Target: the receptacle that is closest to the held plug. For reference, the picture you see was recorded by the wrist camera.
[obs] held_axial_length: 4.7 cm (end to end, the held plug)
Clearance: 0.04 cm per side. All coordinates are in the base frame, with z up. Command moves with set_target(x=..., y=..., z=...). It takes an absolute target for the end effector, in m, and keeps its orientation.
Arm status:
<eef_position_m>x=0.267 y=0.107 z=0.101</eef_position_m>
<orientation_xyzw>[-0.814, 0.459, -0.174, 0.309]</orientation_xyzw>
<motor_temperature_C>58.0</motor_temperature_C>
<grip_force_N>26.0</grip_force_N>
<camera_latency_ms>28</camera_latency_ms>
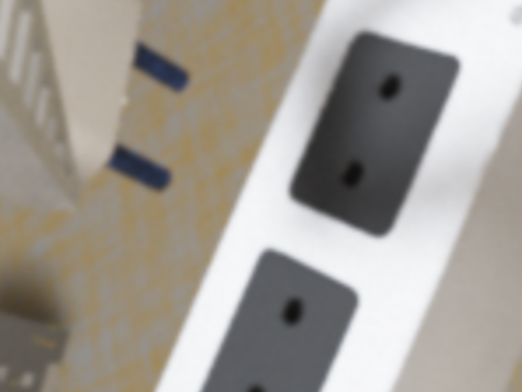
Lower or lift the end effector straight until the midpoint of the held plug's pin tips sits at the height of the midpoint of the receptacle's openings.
set_target(x=0.267, y=0.107, z=0.059)
